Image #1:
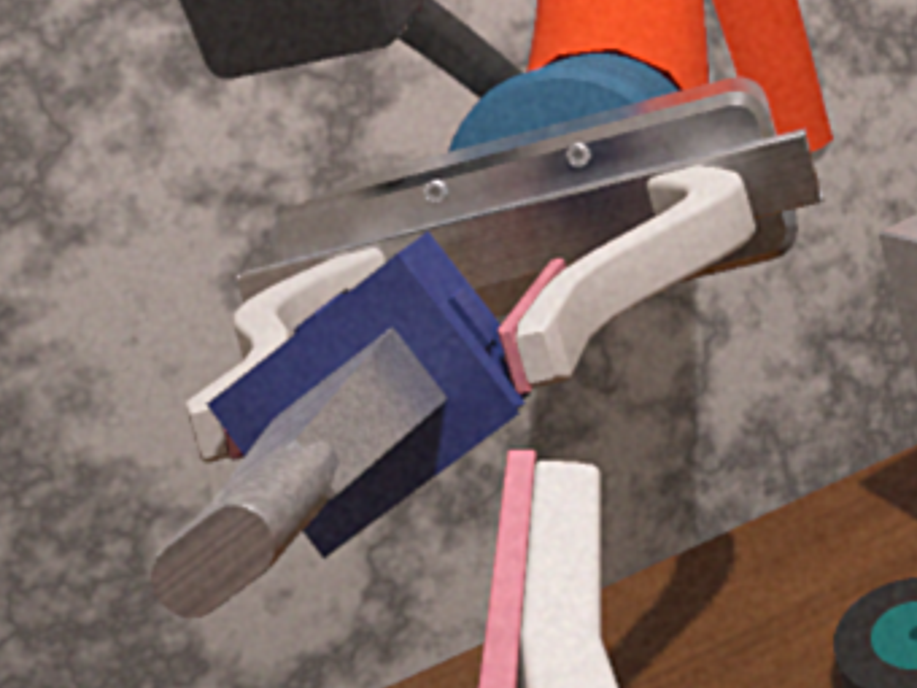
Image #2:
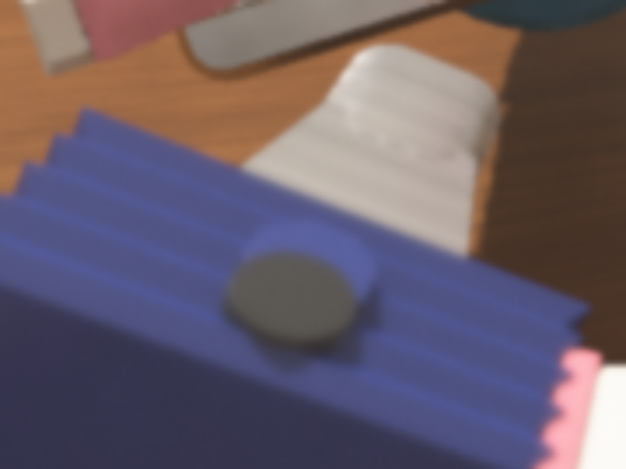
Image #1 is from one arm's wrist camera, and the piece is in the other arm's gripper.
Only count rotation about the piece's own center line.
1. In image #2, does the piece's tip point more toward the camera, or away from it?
Away

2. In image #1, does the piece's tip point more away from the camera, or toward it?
Toward

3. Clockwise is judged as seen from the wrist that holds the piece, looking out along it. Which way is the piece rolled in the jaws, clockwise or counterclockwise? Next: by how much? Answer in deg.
23° clockwise

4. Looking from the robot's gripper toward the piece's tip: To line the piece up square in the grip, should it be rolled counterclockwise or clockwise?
Counterclockwise

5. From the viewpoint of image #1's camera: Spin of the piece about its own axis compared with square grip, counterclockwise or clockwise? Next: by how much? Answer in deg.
23° counterclockwise
